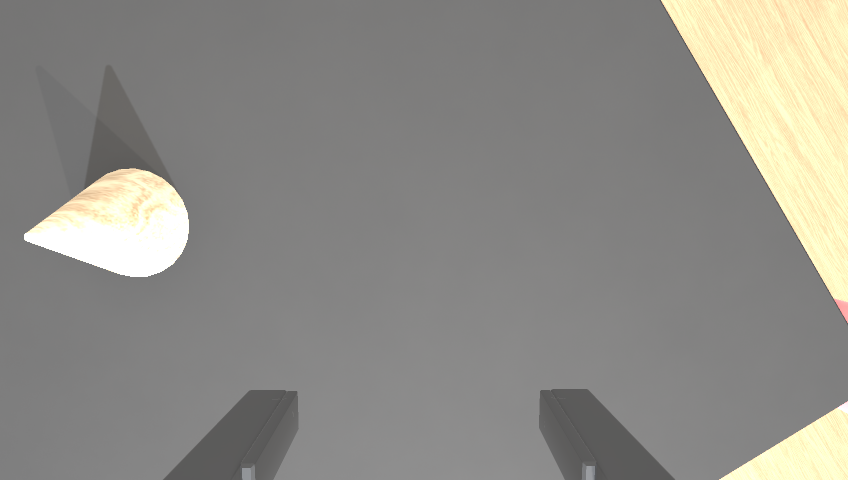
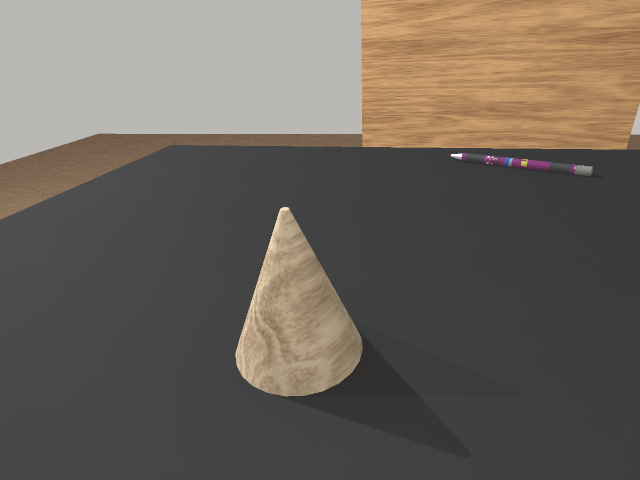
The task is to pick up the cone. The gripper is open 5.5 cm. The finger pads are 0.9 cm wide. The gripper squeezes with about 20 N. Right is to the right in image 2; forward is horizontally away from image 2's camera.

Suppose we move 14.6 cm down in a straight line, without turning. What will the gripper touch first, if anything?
Nothing
